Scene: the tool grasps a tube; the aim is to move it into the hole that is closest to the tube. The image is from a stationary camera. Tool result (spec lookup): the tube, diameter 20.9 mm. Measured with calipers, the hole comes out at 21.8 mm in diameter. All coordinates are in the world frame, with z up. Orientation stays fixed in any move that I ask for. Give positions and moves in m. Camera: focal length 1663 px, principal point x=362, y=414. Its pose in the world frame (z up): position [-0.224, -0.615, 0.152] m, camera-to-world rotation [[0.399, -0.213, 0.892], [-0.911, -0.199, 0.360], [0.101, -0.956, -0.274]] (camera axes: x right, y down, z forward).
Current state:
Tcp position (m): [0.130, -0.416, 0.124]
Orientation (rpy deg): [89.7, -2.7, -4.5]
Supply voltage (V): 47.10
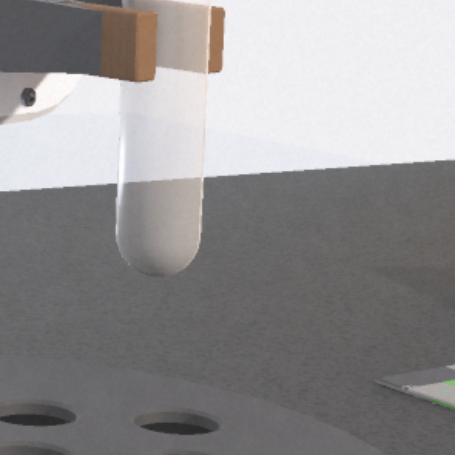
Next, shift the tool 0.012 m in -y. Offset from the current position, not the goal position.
[0.000, -0.012, 0.000]
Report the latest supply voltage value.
47.10 V
